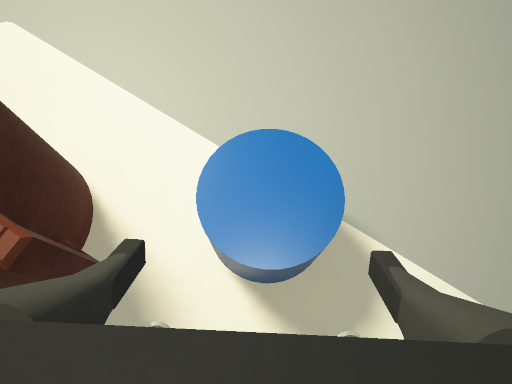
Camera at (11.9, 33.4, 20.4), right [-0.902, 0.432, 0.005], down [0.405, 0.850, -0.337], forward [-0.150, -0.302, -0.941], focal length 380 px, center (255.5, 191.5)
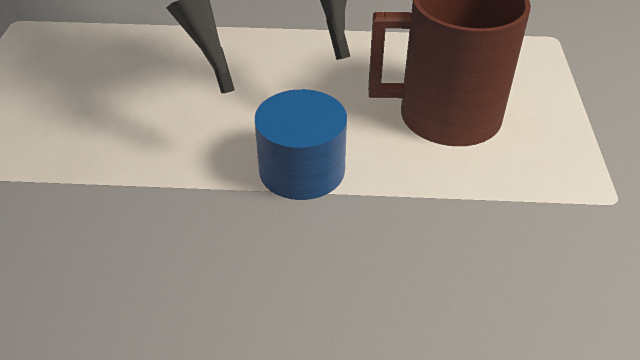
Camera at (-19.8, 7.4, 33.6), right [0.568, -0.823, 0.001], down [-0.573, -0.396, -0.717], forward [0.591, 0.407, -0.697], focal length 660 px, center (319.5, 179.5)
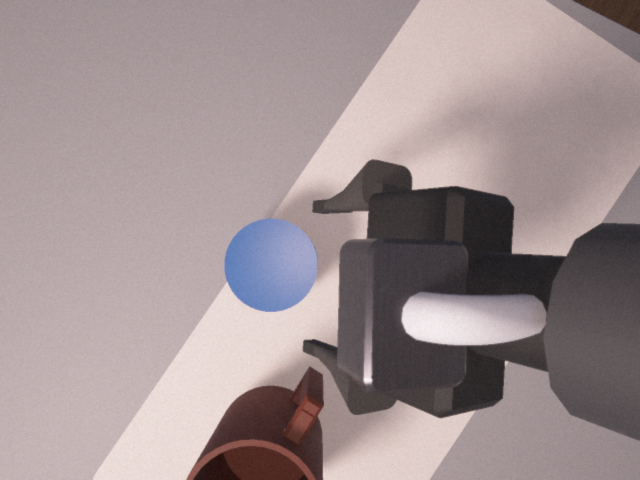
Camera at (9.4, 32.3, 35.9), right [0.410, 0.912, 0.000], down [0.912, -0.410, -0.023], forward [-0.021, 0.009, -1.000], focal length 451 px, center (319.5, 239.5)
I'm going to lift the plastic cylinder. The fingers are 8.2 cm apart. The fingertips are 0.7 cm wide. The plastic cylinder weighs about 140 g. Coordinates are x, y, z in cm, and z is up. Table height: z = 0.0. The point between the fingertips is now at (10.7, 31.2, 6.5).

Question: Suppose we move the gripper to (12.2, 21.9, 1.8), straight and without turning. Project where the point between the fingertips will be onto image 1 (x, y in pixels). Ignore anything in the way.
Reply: (158, 130)

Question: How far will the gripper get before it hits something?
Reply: About 2.5 cm

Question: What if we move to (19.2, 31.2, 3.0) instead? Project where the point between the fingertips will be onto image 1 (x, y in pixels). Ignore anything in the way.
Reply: (74, 358)

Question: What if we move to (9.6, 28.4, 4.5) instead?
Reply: (251, 196)
